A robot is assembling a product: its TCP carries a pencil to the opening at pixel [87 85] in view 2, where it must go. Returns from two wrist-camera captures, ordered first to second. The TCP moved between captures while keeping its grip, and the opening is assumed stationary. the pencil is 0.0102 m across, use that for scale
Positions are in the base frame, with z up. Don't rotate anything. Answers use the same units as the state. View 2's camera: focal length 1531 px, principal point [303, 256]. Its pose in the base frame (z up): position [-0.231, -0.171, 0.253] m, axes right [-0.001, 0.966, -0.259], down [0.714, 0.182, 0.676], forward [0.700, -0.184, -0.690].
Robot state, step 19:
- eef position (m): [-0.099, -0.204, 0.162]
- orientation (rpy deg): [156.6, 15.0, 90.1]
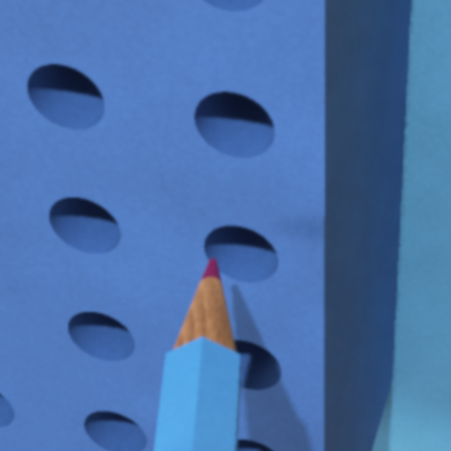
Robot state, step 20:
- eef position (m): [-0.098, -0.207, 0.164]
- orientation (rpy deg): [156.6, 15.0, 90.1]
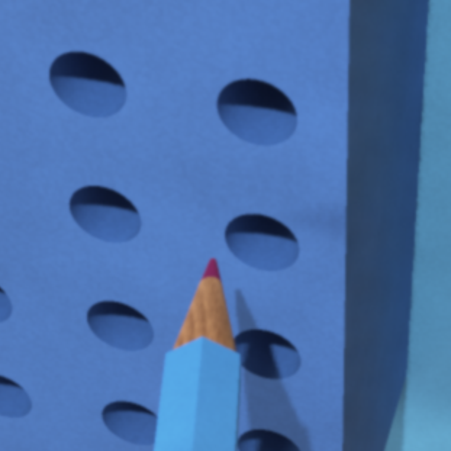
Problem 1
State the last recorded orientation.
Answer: [156.6, 15.0, 90.1]
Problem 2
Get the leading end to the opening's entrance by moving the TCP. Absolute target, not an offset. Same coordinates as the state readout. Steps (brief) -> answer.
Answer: Now at [-0.098, -0.207, 0.164]
Move by [-0.017, -0.020, -0.011]
x: -0.098 - 0.017 = -0.115
y: -0.207 - 0.020 = -0.227
z: 0.164 - 0.011 = 0.153
Final answer: [-0.115, -0.227, 0.153]
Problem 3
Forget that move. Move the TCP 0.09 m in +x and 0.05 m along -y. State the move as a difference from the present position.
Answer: [0.090, -0.050, 0.000]
